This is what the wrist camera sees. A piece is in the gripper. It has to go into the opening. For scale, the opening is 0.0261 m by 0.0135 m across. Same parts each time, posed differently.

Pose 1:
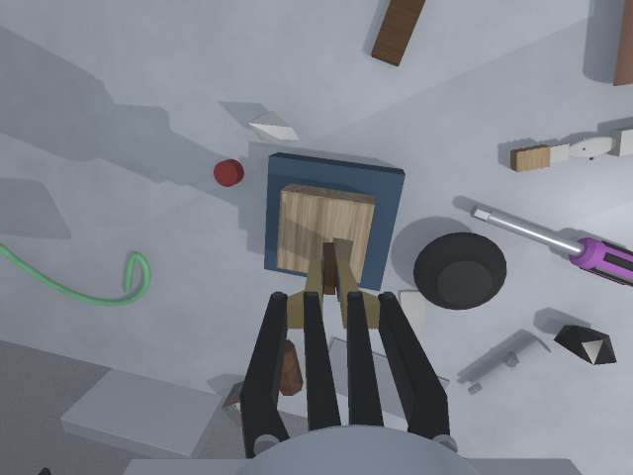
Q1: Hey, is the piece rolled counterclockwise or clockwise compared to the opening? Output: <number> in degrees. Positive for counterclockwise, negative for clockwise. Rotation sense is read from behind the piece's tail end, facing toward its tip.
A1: 4

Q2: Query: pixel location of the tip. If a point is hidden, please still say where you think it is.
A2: [327, 255]

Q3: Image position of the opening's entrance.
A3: [340, 256]

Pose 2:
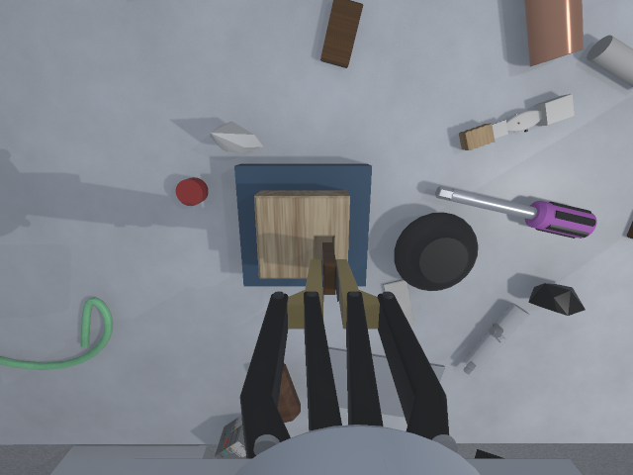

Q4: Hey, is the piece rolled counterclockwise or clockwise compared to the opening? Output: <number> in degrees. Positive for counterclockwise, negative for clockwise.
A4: 0

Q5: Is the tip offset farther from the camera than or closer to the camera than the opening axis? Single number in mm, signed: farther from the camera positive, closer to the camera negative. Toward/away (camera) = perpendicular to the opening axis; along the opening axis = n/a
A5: 1.1

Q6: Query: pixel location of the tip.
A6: [327, 255]

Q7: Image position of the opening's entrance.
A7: [323, 254]
